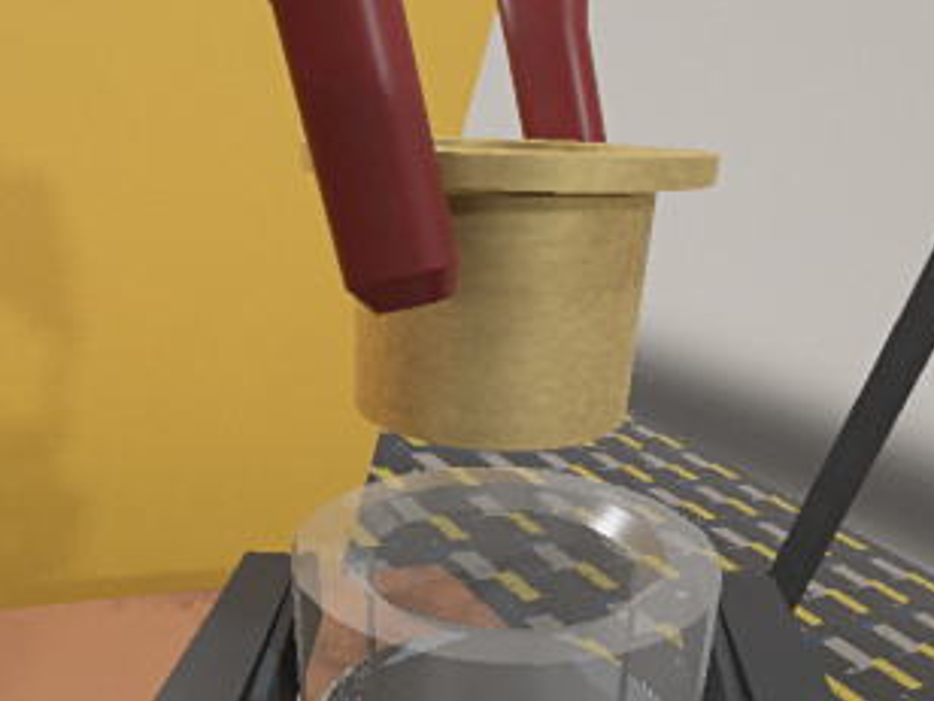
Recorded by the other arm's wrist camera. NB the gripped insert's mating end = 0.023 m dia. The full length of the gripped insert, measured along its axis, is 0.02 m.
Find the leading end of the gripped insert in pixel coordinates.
[488, 402]

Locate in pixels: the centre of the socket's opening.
[501, 543]

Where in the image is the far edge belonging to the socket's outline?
[502, 490]

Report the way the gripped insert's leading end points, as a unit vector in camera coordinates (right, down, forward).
[-0.03, 0.91, 0.42]

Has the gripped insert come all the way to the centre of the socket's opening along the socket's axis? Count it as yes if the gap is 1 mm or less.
no

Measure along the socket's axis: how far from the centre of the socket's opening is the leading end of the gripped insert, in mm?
11.1 mm

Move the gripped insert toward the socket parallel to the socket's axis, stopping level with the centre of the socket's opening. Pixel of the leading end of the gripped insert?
[484, 519]

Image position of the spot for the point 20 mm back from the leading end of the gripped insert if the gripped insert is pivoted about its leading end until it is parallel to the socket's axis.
[496, 149]

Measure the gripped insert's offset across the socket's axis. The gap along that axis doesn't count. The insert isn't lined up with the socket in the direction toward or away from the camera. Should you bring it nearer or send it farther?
Nearer

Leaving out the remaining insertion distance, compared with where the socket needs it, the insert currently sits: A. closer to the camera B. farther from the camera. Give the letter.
B

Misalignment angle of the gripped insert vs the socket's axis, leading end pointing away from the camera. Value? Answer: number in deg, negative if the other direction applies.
1
